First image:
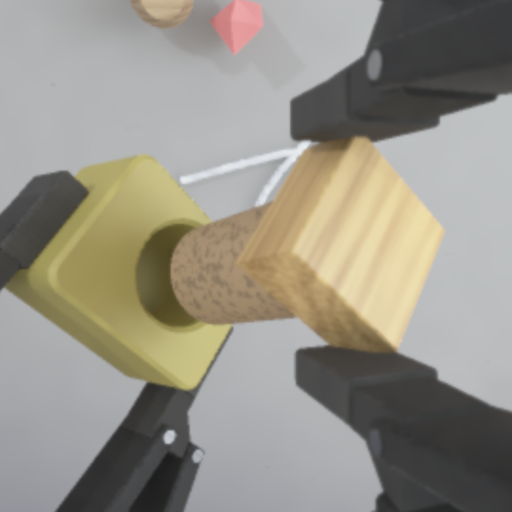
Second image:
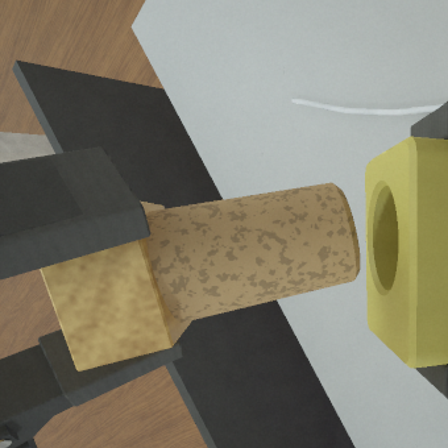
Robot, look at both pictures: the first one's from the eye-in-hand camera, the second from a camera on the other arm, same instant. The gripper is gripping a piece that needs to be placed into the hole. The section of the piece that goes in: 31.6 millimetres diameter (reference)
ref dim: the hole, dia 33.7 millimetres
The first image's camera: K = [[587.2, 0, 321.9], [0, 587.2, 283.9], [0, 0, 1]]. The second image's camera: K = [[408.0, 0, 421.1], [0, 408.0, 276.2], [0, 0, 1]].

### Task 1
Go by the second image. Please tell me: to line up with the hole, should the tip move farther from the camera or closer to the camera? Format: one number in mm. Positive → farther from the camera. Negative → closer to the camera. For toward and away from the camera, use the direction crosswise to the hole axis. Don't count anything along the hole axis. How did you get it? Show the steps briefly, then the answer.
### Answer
The second image: tip at (347, 231), hole at (380, 238)
The first image: tip at (213, 275), hole at (185, 275)
Let g be the gap along the axis, d the offset away from the second image's camera, and s the offset downward in the second image
s ≈ -2.4 mm
In the second image it looks 10.5 mm out along the axis: 0.96 g + 0.27 d = 10.5
In the first image it looks -0.3 mm across the axis (down is positive): -0.81 d - 0.58 s = -0.3
Solving: g = 10.4 mm, d = 2.1 mm
=> -2.1
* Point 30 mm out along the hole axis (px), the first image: (249, 277)
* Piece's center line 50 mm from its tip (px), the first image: (317, 252)
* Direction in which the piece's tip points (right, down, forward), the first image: [-0.66, 0.10, 0.75]
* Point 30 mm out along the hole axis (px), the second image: (283, 239)
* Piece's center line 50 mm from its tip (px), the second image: (173, 266)
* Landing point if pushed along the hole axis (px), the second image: (379, 231)
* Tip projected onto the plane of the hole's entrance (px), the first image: (193, 275)

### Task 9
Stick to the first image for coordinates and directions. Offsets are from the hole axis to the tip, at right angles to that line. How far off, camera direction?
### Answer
3.2 mm too far from the camera.

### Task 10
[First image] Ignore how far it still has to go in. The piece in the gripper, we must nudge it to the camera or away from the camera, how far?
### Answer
To the camera, 3.2 mm.

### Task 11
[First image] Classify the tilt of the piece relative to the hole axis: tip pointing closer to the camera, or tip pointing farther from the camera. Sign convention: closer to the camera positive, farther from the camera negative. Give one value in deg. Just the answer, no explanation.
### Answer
-9

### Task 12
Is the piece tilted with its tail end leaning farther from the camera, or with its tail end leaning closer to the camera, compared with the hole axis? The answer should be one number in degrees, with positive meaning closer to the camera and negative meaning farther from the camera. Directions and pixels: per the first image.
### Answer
9
